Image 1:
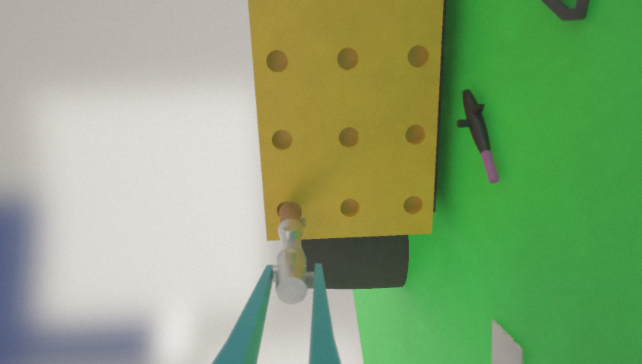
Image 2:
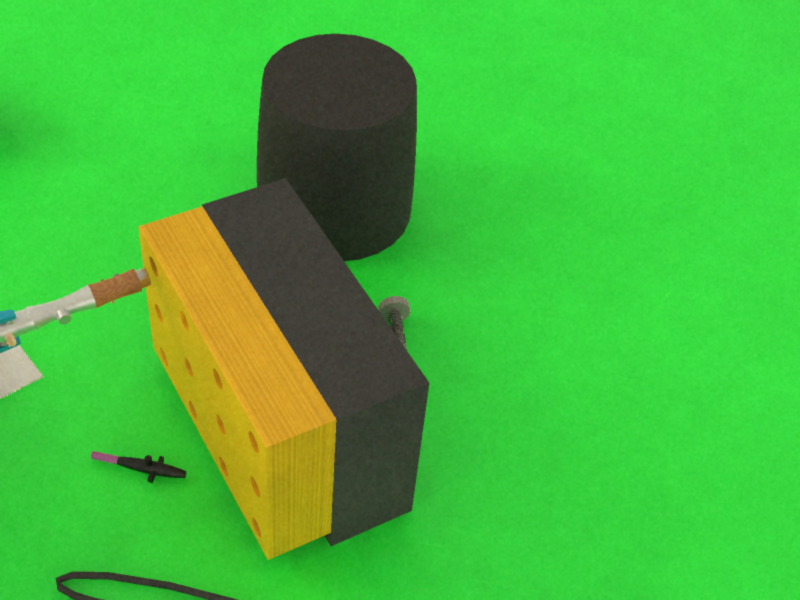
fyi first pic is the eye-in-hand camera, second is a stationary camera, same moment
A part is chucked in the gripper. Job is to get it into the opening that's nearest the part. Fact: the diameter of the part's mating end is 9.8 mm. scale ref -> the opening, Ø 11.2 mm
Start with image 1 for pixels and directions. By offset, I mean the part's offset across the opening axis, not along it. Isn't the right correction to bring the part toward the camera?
No
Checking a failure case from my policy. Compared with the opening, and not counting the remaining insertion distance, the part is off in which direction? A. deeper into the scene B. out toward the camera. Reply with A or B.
B
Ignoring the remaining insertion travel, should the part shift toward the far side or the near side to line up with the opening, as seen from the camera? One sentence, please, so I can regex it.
It should shift toward the far side.
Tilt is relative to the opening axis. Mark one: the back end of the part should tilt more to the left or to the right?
left
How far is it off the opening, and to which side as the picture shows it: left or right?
2.2 mm to the right
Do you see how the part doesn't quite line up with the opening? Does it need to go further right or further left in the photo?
It needs to go further left.
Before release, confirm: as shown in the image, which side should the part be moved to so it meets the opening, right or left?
Left
